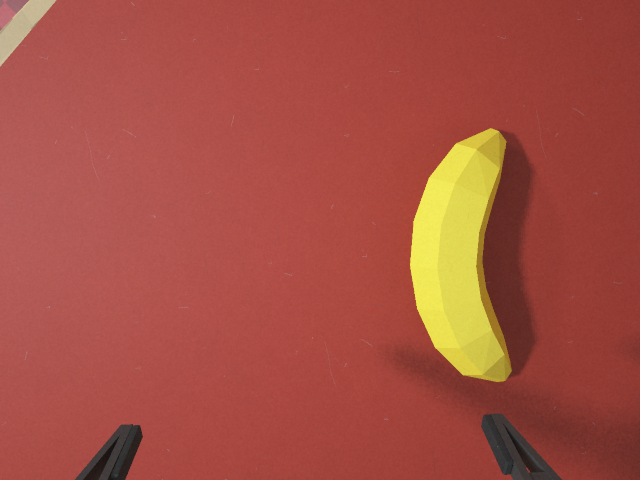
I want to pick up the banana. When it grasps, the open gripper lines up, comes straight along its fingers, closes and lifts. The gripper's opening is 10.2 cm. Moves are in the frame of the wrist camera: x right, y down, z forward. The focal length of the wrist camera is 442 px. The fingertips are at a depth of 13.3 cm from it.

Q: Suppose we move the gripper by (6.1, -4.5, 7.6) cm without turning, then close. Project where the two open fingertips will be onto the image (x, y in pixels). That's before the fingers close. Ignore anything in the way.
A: (337, 265) and (551, 260)

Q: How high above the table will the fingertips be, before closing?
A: 1.1 cm

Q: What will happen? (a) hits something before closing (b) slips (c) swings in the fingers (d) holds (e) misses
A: d

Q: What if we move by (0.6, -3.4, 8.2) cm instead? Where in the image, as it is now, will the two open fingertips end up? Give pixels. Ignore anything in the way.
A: (222, 287) and (432, 282)

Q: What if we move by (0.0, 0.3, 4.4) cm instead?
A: (186, 389) and (441, 382)
